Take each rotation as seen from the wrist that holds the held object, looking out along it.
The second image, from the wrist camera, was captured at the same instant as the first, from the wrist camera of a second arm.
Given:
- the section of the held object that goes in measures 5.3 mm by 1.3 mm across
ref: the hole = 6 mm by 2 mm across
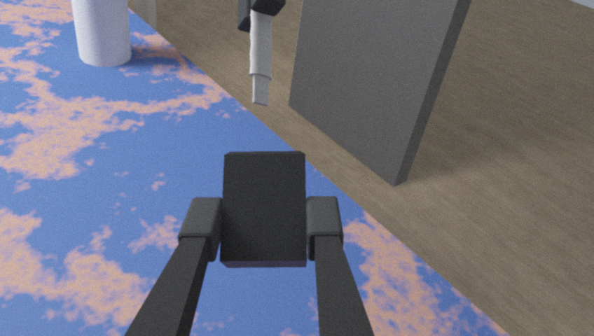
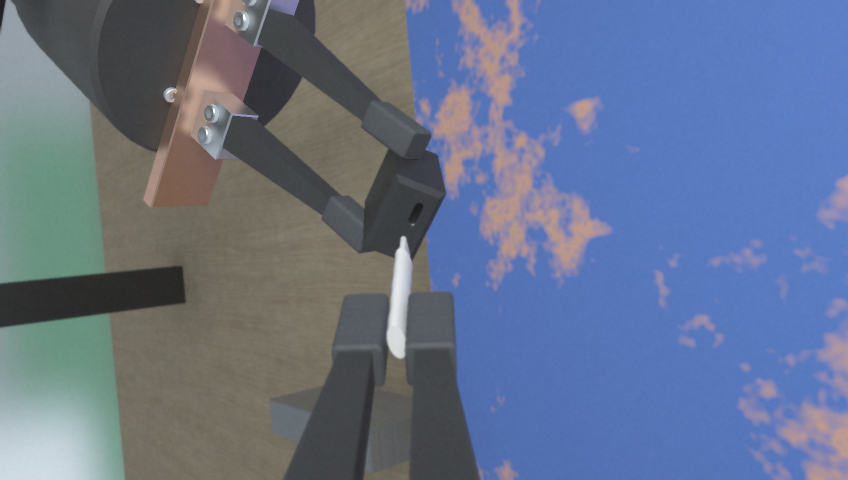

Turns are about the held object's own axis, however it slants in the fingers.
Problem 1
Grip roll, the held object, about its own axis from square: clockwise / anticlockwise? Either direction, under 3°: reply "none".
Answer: Anticlockwise
